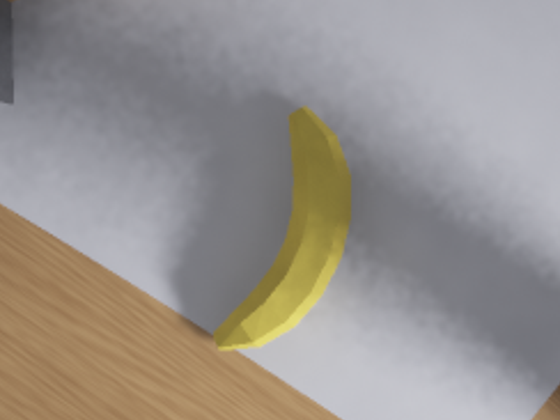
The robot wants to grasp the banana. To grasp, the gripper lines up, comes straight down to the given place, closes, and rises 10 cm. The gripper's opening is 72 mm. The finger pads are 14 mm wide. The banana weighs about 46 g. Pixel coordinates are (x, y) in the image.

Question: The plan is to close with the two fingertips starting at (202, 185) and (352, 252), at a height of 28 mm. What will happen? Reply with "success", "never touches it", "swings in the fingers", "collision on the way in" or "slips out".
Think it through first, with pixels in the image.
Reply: Way in: clear.
Between the pads: nothing. They close 4 mm short of it.
Answer: never touches it
